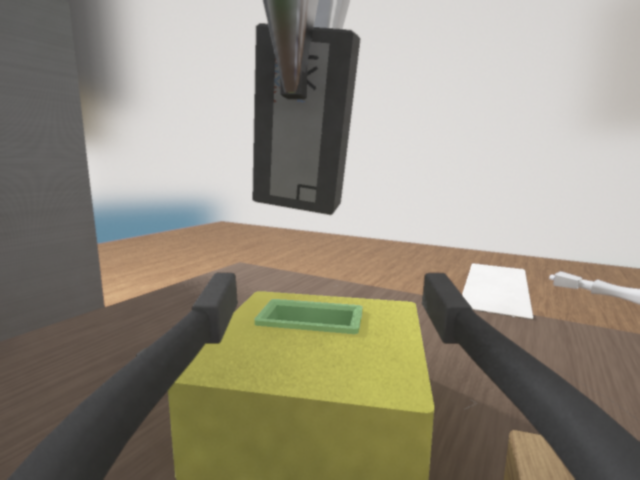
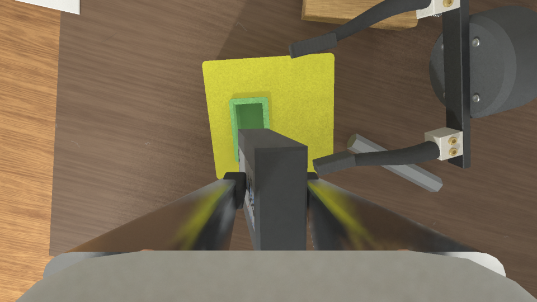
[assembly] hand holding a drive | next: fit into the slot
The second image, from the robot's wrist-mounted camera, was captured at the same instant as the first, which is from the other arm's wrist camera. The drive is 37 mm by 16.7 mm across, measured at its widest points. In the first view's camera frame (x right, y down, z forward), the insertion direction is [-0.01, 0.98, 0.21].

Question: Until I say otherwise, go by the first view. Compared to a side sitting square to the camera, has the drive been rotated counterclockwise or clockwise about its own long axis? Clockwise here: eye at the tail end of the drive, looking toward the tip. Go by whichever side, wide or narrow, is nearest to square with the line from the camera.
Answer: Clockwise
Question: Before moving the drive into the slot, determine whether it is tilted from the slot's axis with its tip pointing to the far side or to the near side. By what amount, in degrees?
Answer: Far side, 12°
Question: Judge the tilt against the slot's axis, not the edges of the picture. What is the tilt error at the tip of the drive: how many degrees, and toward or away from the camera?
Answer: 12° away from the camera
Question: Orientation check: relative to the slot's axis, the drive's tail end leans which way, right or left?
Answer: Right
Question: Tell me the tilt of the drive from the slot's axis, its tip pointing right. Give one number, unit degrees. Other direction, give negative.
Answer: -4
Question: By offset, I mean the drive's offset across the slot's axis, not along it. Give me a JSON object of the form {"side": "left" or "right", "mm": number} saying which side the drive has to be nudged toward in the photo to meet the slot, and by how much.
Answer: {"side": "right", "mm": 6.2}
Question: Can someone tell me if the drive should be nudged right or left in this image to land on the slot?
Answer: It should be nudged right.
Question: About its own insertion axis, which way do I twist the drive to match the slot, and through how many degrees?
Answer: Counterclockwise, through 4 degrees.
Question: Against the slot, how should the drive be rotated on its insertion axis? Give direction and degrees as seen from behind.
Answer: Anticlockwise 4°
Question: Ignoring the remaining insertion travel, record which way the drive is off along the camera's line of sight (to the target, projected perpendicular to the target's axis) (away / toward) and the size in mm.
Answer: Toward, 2.2 mm
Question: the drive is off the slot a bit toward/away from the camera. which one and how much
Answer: toward, 2.2 mm
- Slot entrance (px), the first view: [310, 312]
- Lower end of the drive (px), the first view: [297, 204]
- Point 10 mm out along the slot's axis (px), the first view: [310, 293]
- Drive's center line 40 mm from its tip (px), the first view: [304, 111]
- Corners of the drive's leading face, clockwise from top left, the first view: [255, 202], [267, 194], [337, 206], [330, 215]
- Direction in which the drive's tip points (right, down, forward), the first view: [-0.09, 0.91, 0.40]
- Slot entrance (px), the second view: [250, 130]
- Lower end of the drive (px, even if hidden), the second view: [253, 161]
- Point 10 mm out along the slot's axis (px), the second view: [250, 133]
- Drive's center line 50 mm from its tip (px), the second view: [270, 187]
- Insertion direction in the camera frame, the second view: [-0.01, -0.30, 0.95]
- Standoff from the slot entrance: 53.3 mm
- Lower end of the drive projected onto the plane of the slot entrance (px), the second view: [256, 137]
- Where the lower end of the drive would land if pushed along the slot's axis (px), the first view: [298, 314]
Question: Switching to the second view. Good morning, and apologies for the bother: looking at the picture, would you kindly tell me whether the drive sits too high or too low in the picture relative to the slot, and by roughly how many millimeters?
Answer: Too low, by 5.3 mm
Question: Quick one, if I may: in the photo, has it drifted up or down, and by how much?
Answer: Down, 5.3 mm
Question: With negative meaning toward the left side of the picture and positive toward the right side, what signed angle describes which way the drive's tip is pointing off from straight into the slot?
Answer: -10°
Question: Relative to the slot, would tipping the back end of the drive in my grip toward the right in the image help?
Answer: No
